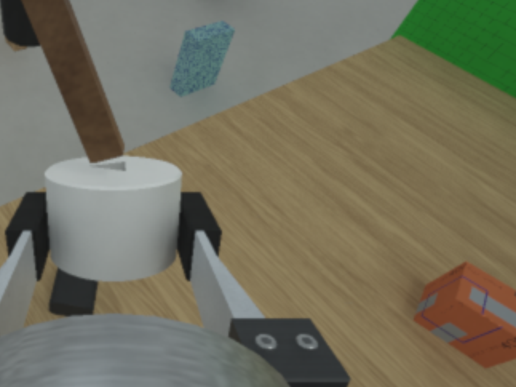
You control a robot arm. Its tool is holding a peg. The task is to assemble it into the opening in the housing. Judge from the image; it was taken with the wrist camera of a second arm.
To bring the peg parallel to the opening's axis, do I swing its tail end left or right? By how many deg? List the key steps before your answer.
Leading end at (113,156)
30 mm back along its center line: (77,66)
If it were straight, that would be at (113,58)
The difference has a component of 35.7 px left
At about 3.25 px/mm, that's 35.7 / 3.25 = 11.0 mm
Its tail end leans asin(11.0 / 30) = 22° that way, so its leading end points right
Answer: right, 22°
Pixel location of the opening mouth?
(112,166)
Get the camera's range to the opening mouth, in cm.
14.7 cm
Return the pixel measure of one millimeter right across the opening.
2.6
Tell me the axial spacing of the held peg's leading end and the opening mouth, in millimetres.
7.1 mm
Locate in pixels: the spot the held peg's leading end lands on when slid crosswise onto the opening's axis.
(112,147)
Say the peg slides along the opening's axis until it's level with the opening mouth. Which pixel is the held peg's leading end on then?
(113,176)
